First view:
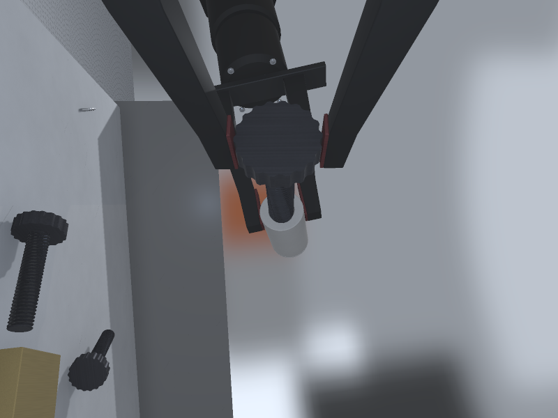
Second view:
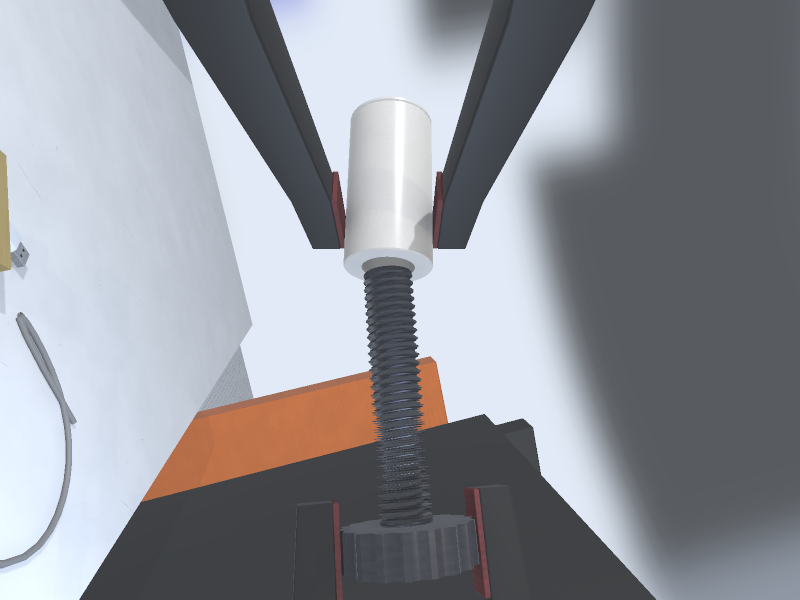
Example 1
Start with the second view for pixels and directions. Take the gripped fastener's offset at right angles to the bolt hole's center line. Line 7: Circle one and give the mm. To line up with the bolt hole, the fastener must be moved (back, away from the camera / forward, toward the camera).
Forward, toward the camera, 2 mm

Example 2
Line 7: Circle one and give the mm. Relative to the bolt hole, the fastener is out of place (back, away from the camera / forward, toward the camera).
Back, away from the camera, 2 mm

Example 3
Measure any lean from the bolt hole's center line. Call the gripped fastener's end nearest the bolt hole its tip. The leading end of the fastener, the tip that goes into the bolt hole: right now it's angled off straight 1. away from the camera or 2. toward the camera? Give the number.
2

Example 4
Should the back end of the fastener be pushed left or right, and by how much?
Left, 5.2°
